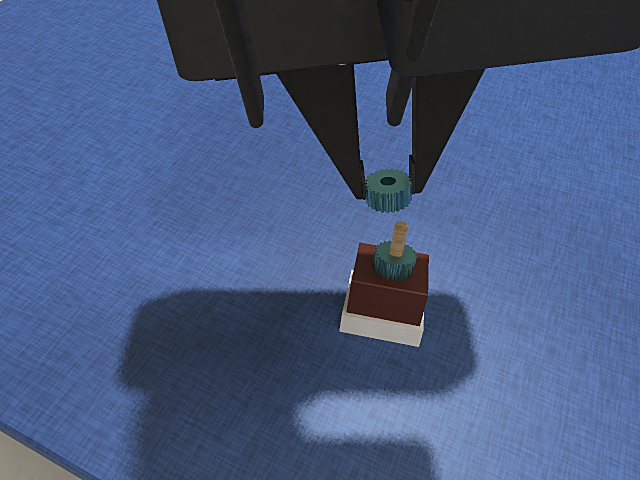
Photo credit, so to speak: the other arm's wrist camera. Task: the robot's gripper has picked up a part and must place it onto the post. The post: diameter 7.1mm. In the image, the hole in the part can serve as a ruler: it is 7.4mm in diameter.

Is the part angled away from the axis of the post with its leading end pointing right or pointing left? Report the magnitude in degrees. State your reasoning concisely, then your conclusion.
Leading end at (388, 199)
10 mm back along its center line: (388, 182)
If it were straight, that would be at (392, 181)
The difference has a component of 3.7 px left
At about 2.15 px/mm, that's 3.7 / 2.15 = 1.7 mm
Its back end leans asin(1.7 / 10) = 10° that way, so its leading end points right
Final answer: Right, 10°
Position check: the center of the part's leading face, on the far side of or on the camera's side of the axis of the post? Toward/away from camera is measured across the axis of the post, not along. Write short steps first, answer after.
Leading end at (388, 199), post at (402, 223)
Gap along the axis ≈ 13.9 mm
Pushed straight on, it lands at (384, 223)
Its miss has a component of 3.6 px towards the camera
Scale that way ≈ 1.06 px/mm
Offset = 3.6 / 1.06 = 3.4 mm
Final answer: Camera's side
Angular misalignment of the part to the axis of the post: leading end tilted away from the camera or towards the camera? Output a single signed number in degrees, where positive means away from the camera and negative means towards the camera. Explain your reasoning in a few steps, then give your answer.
Leading end at (388, 199)
10 mm back along its center line: (388, 182)
If it were straight, that would be at (392, 181)
The difference has a component of 1.2 px towards the camera
At about 0.99 px/mm, that's 1.2 / 0.99 = 1.2 mm
Its back end leans asin(1.2 / 10) = 7° that way, so its leading end points away from the camera
Final answer: 7
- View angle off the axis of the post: 58°
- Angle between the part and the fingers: 0°
